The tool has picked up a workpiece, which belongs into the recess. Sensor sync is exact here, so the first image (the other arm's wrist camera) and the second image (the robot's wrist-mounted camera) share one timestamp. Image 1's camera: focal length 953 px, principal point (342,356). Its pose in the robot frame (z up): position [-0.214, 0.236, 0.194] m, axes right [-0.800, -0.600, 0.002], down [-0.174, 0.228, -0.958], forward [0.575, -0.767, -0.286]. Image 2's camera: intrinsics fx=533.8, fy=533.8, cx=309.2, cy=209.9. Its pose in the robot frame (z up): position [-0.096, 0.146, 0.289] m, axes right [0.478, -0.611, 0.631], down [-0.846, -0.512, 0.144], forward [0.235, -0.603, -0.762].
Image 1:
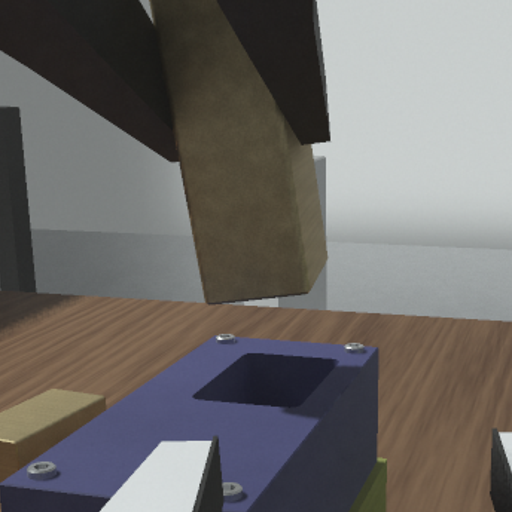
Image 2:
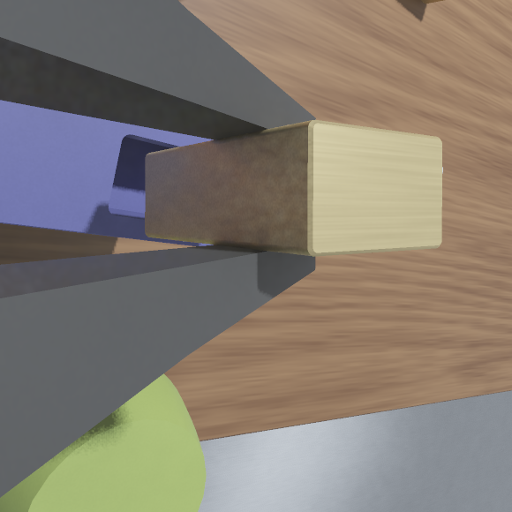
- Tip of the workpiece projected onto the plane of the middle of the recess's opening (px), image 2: (168,187)
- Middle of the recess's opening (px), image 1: (270,377)
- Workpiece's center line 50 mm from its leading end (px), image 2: (307,192)
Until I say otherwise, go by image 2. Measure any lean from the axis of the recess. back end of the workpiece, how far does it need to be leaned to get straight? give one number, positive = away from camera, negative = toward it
+3°
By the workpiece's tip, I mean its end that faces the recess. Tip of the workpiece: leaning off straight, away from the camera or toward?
Away
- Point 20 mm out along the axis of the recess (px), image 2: (200,191)
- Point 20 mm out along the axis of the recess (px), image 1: (268,297)
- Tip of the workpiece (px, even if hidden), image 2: (203,196)
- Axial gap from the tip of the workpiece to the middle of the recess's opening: 24 mm
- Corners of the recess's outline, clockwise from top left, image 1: (188,398), (246,352), (341,359), (298,408)
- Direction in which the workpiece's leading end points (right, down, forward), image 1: [0.14, 0.95, 0.29]
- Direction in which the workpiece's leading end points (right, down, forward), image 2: [-0.62, -0.01, 0.78]
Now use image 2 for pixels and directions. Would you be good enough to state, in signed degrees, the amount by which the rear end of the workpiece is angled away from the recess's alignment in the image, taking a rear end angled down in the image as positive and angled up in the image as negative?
-8°
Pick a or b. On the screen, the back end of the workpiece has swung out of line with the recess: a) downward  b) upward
b
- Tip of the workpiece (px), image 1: (271,281)
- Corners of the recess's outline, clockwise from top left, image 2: (123,132), (229,158), (214,229), (106,214)
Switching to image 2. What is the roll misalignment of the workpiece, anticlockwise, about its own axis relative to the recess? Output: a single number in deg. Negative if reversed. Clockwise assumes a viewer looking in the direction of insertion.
+9
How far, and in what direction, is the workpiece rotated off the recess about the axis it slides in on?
9 degrees counterclockwise
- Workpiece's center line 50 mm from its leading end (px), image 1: (234,59)
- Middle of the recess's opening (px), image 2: (172,184)
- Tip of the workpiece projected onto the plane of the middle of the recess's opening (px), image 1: (272,379)
